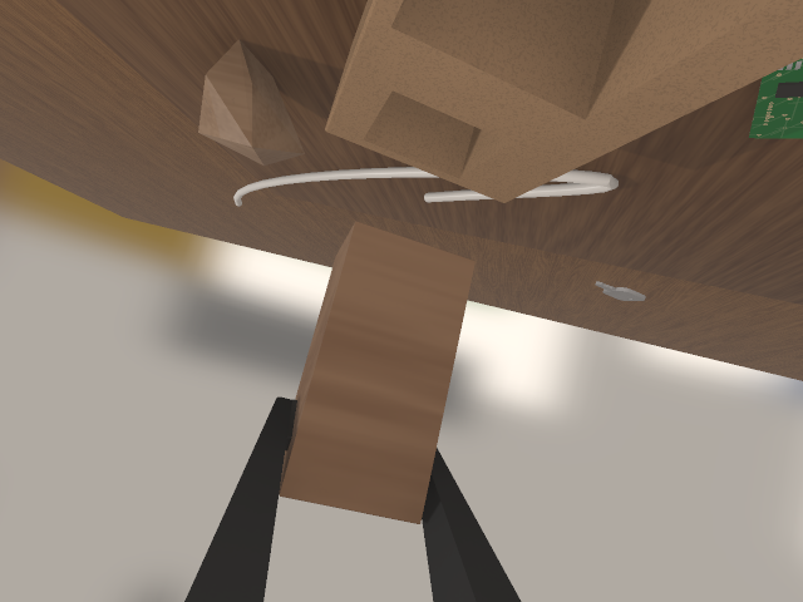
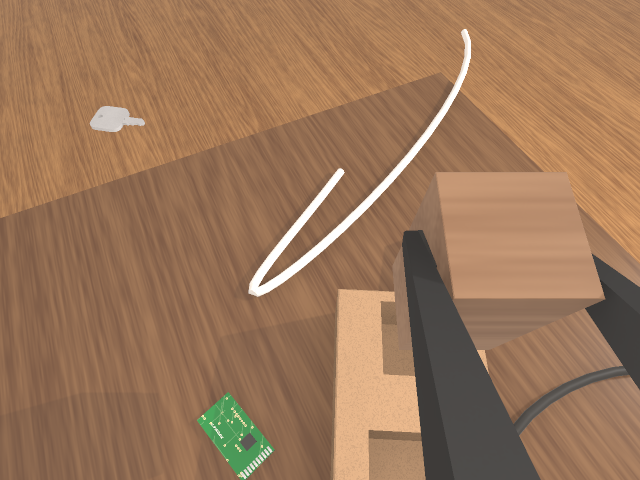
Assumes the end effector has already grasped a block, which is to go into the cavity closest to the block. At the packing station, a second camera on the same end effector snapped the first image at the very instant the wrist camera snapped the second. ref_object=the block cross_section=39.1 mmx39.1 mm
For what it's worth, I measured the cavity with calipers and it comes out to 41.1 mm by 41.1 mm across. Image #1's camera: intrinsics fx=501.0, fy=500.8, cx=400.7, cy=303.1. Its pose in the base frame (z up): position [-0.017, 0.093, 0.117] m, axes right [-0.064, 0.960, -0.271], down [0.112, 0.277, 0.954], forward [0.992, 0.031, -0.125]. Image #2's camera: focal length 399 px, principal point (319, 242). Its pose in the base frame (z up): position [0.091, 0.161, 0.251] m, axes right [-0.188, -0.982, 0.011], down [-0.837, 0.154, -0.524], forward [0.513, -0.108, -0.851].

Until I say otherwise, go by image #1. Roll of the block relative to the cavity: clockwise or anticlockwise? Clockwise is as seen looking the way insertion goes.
anticlockwise
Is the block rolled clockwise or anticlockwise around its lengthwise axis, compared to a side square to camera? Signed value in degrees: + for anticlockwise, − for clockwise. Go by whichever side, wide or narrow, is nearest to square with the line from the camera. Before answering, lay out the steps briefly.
Across its tip, its midline runs from (344, 240) to (452, 275)
Square to the camera, that would run from (343, 244) to (455, 272)
So it's rolled about 12° clockwise
Final answer: -12
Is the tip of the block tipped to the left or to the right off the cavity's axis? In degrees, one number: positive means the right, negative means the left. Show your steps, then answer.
Tip at (399, 258)
50 mm back along its center line: (363, 403)
If it were straight, that would be at (358, 402)
The difference has a component of 5.3 px to the right
At about 3.11 px/mm, that's 5.3 / 3.11 = 1.7 mm
Its tail end leans asin(1.7 / 50) = 2° that way, so its tip points to the left
Final answer: -2
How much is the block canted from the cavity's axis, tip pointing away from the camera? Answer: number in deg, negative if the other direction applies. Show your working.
If it were straight, the block would be seen about 78° from end-on
It's seen about 71° from end-on
Its tail end leans 78 - 71 = 7° nearer to the camera, so its tip points further from the camera
Final answer: 7
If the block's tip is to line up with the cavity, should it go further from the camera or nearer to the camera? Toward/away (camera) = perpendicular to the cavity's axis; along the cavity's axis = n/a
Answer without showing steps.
nearer
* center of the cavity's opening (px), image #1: (431, 141)
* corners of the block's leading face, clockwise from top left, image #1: (355, 220), (475, 260), (433, 286), (335, 255)
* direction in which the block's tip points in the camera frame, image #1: [0.23, -0.94, 0.24]
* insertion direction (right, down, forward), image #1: [0.27, -0.95, 0.13]
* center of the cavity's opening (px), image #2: (419, 337)
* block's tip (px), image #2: (438, 306)
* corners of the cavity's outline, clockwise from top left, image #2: (380, 301), (452, 304), (462, 378), (383, 374)
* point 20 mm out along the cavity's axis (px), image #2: (428, 325)
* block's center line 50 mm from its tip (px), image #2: (477, 267)
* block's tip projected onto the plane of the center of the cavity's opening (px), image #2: (417, 336)
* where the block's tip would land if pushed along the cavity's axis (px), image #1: (433, 142)
